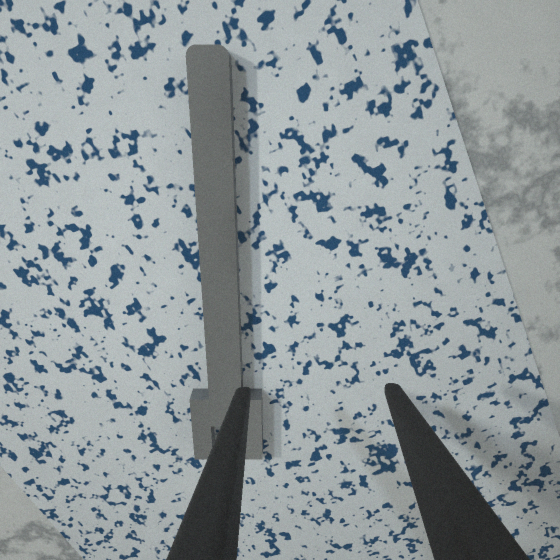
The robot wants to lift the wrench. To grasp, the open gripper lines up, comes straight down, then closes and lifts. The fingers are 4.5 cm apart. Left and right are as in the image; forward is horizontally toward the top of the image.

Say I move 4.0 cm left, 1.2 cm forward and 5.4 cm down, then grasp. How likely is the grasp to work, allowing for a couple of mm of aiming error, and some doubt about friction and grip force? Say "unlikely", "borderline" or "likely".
likely

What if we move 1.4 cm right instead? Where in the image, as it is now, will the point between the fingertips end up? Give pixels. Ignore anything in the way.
[359, 390]
